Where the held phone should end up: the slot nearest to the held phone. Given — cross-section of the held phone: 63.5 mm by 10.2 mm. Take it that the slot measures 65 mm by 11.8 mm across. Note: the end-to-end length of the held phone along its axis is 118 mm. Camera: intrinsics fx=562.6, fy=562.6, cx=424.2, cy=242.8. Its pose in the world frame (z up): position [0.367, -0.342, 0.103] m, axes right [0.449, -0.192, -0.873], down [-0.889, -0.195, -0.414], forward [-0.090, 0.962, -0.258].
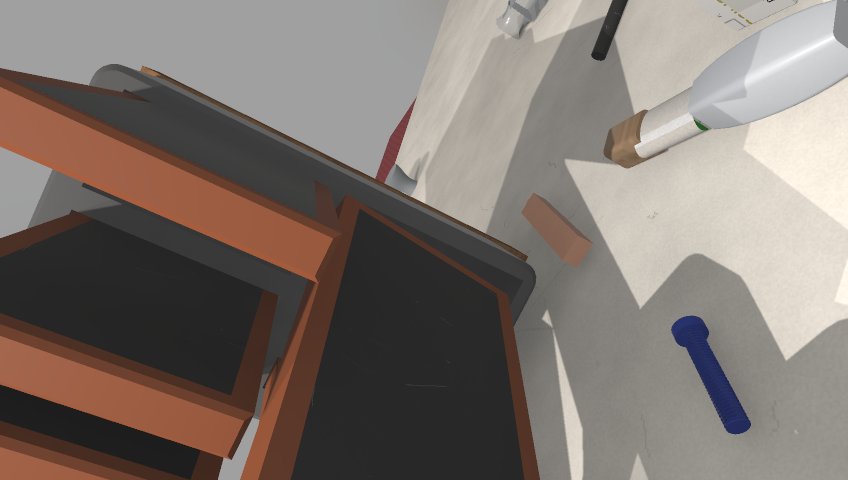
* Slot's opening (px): (434,257)
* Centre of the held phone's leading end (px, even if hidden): (422,255)
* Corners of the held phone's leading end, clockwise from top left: (348,197), (502,293), (487,307), (335,214)
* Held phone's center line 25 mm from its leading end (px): (419,302)
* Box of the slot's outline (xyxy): [338, 199, 523, 310]
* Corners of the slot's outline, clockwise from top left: (354,199), (523,280), (507,310), (338,232)
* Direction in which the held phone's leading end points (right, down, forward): [0.02, -0.52, 0.85]
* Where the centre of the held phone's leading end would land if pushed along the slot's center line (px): (419,252)

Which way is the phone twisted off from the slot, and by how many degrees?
Clockwise, 7°

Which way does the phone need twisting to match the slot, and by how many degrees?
Counterclockwise, 7°

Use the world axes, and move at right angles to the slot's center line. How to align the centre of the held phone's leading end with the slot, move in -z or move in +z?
-z

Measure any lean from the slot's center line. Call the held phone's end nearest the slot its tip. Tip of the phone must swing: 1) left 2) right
1

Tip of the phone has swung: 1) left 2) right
2

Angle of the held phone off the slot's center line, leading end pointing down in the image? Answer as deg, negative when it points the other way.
-20

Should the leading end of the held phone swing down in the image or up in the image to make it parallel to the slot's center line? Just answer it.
Down

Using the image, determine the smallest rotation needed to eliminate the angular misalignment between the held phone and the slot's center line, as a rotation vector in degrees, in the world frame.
[1, 0, 23]

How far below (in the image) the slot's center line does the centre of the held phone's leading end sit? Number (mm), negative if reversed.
-1.8

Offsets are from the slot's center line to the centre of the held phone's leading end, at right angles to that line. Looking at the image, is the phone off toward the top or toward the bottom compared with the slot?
It's off toward the top of the image.

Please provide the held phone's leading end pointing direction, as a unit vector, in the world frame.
[0.40, 0.92, -0.02]

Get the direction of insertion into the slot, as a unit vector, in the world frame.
[0.00, 1.00, 0.00]
